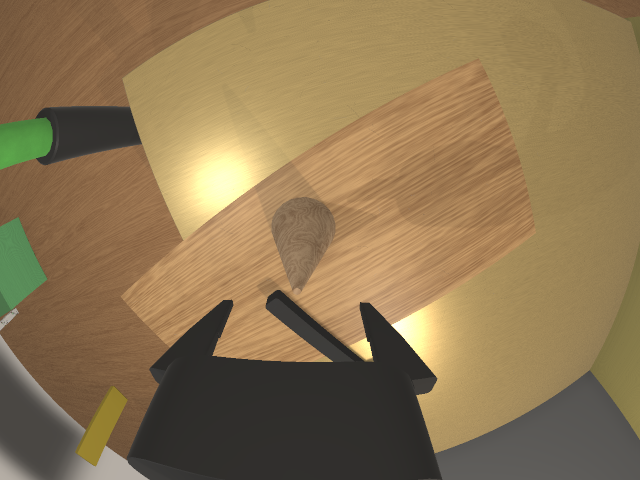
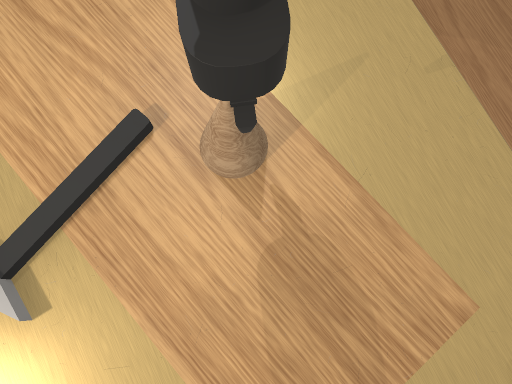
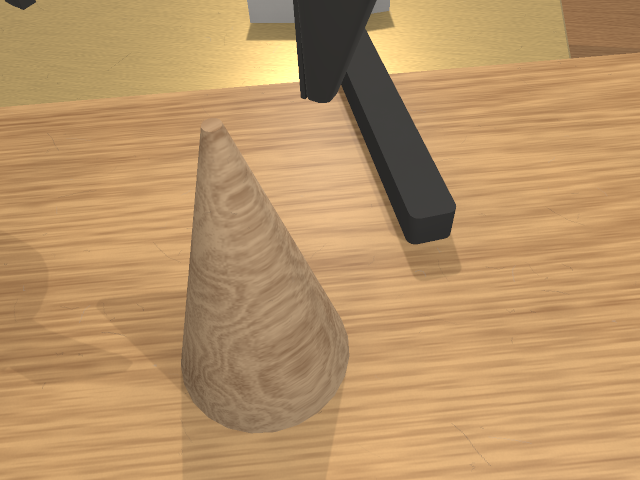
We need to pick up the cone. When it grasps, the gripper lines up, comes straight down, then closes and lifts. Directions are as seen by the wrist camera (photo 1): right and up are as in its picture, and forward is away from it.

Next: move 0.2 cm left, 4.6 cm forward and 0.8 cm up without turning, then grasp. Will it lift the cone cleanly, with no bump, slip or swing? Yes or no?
Yes

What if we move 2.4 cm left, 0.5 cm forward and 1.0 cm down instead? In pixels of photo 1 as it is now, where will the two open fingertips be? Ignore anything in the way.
[203, 312] and [320, 318]

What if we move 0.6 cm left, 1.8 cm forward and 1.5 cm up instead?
[231, 274] and [346, 276]
